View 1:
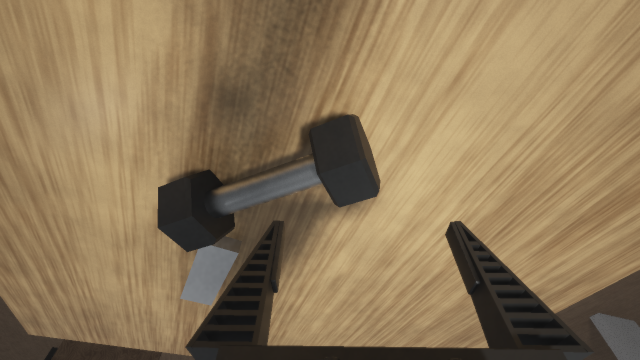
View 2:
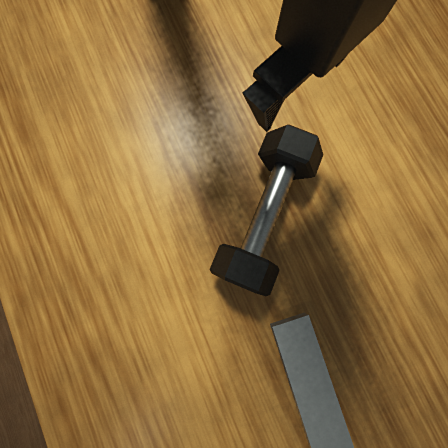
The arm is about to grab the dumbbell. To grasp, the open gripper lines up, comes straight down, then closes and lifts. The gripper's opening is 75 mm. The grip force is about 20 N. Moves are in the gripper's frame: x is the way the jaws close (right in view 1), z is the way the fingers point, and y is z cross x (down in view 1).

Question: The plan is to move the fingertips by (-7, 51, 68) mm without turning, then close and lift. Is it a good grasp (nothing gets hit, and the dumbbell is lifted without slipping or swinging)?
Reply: No

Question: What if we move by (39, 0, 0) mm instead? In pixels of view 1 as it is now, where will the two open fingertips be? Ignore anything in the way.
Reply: (368, 227) and (531, 228)

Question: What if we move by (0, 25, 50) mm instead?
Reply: (296, 192) and (412, 193)

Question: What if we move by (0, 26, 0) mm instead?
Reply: (288, 258) and (433, 259)

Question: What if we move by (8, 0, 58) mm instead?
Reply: (307, 154) and (429, 154)

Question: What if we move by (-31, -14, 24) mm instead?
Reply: (225, 170) and (377, 171)

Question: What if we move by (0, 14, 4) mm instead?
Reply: (288, 238) and (437, 239)

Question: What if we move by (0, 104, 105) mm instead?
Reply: (305, 213) and (383, 213)
